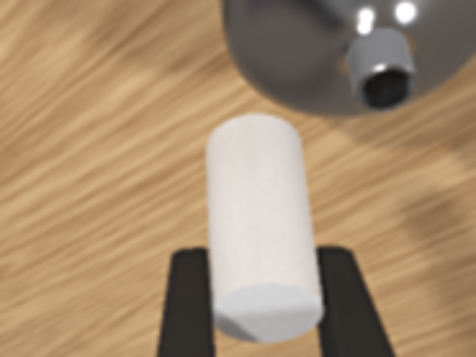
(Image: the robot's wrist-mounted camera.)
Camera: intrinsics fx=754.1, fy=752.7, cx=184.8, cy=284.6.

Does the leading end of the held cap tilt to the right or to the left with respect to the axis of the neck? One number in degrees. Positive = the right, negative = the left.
1.2

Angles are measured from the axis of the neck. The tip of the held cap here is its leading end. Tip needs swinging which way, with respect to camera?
Toward the camera.

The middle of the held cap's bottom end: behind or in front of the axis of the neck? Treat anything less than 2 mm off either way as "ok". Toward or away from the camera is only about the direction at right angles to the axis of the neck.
In front

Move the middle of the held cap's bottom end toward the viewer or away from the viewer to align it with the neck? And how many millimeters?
6.5 mm away

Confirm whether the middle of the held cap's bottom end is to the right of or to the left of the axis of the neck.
Left

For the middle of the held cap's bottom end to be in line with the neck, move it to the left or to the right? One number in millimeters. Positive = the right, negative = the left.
21.8
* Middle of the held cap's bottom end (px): (253, 148)
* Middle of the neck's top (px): (386, 89)
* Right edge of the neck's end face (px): (418, 82)
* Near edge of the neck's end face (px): (384, 66)
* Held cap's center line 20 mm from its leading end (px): (261, 252)
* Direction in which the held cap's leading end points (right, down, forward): [-0.01, -0.82, 0.57]
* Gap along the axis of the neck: 12.3 mm
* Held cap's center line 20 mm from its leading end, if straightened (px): (265, 255)
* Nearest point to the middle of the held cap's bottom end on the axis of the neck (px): (401, 145)
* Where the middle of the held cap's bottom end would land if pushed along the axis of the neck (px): (246, 92)
